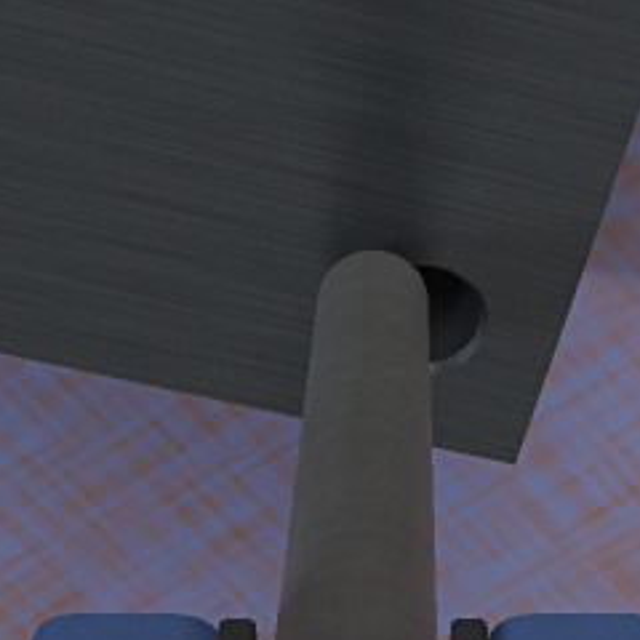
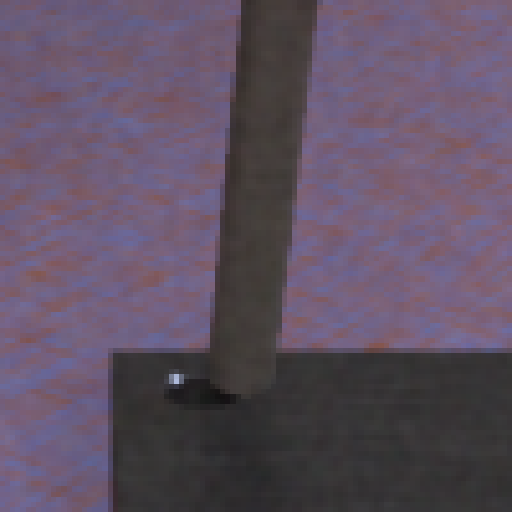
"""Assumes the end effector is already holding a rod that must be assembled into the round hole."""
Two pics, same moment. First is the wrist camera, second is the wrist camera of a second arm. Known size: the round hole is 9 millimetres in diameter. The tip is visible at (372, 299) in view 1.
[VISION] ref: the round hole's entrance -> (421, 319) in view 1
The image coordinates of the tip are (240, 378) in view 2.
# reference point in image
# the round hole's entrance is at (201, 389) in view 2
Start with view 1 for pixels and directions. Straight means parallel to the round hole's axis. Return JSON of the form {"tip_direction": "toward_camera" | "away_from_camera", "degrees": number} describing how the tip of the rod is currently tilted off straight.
{"tip_direction": "away_from_camera", "degrees": 15}
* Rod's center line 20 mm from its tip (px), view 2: (254, 244)

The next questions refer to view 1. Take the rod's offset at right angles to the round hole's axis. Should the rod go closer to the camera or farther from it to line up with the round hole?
Farther

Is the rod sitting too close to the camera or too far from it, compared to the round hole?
Too close
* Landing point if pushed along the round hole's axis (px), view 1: (374, 279)
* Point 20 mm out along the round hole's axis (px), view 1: (413, 489)
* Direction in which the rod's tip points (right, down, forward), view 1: [-0.06, -0.17, 0.98]

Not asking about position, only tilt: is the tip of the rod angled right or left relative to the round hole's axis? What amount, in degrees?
1° left
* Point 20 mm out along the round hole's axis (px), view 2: (205, 235)
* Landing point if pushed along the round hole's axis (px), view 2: (239, 399)
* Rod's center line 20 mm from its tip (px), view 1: (368, 400)

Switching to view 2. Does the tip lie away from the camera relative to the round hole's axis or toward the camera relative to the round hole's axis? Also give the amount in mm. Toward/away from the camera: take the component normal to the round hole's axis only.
2.3 mm toward

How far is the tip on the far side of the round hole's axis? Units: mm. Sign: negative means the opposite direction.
-2.3
